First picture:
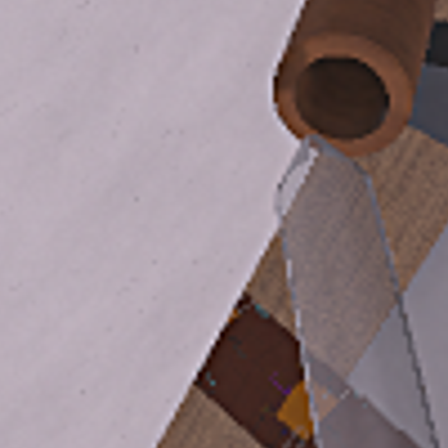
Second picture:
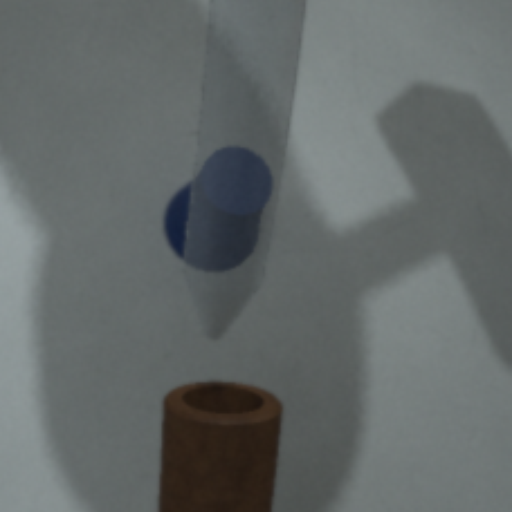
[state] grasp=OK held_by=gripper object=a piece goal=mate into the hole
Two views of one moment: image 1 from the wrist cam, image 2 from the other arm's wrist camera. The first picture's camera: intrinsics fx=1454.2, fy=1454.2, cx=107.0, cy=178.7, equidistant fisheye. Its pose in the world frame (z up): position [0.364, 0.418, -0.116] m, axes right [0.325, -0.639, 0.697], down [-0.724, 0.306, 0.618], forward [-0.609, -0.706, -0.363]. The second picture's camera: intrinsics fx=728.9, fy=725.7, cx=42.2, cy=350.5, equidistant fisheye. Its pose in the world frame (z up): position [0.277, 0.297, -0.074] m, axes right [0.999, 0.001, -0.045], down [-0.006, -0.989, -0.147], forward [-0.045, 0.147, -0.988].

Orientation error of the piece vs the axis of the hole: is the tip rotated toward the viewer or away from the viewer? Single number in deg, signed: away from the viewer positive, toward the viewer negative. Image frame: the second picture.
18

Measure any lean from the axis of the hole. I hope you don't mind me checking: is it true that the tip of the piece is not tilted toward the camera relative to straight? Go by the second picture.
Yes

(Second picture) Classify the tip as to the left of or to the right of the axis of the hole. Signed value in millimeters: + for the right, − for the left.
-1.5

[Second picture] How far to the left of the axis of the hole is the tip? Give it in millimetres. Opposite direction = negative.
1.5

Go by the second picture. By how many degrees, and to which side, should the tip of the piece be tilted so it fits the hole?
6° to the right

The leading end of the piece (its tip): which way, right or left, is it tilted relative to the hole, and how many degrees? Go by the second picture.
Left, 6°

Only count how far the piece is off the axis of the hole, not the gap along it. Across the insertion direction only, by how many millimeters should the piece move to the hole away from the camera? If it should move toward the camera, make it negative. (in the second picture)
-0.7 mm

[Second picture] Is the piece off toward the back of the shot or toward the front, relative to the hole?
Toward the back
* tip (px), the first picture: [312, 144]
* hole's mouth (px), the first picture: [341, 98]
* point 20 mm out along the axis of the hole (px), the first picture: [302, 214]
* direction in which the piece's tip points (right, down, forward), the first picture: [-0.02, -0.61, 0.79]
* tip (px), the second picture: [213, 334]
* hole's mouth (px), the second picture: [223, 399]
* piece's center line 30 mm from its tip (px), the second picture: [251, 66]
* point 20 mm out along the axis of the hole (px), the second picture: [230, 222]
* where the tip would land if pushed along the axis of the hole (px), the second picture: [209, 396]
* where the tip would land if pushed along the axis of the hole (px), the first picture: [326, 104]

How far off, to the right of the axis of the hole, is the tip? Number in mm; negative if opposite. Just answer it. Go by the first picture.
-1.2

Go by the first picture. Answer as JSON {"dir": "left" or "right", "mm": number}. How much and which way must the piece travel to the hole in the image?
{"dir": "right", "mm": 1.2}

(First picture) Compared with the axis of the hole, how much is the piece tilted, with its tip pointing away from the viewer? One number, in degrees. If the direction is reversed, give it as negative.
0
